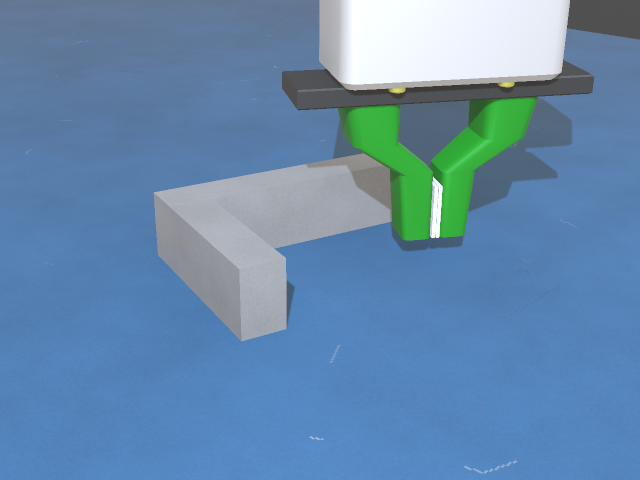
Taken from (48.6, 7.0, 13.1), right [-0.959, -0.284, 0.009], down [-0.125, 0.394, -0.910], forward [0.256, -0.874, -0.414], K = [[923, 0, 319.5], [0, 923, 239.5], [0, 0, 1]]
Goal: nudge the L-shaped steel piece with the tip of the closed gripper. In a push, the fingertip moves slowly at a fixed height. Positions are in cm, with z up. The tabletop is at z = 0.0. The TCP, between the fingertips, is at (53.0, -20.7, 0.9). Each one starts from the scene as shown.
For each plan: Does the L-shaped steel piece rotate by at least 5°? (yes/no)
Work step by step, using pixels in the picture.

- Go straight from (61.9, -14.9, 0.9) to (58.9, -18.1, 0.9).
Center of mass: (271, 224)
Path: (97, 267) to (233, 237)
Looking along the push, its line passes 0.1 cm left of the center of mass.
That leaves almost no lever to turn it.
Answer: no

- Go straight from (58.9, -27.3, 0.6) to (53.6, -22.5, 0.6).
Center of mass: (271, 224)
Path: (315, 156) to (419, 214)
Looking along the push, its line passes 5.4 cm left of the center of mass.
Pushing on the left turns it clockwise.
Answer: yes
